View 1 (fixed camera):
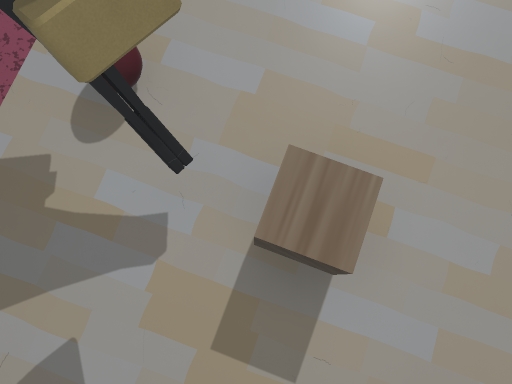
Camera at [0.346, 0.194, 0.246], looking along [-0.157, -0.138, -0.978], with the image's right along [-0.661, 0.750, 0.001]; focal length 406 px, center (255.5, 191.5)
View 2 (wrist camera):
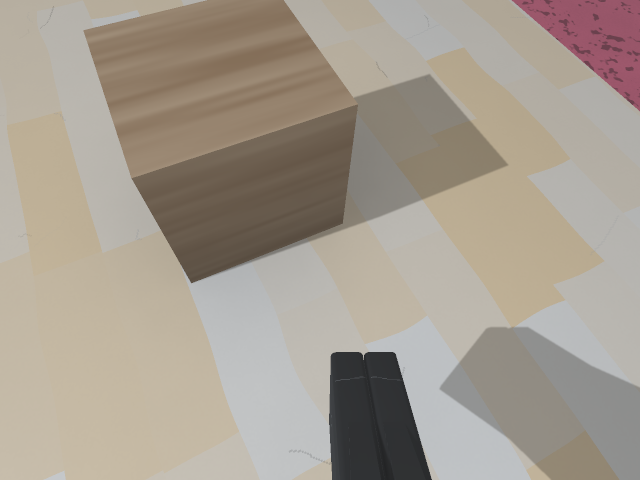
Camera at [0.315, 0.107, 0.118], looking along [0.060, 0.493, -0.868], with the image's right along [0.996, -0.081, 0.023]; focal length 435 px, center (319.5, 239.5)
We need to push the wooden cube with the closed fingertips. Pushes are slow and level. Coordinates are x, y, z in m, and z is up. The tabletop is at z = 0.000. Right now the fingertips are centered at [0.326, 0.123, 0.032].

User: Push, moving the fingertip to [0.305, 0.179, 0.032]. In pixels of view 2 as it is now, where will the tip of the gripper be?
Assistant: [247, 163]

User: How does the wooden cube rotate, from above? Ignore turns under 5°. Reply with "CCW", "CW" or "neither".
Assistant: neither

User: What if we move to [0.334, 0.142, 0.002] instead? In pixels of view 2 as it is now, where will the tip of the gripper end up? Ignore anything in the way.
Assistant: [367, 338]

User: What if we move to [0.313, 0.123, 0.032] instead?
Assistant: [290, 393]

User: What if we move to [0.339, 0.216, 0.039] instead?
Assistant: [366, 41]
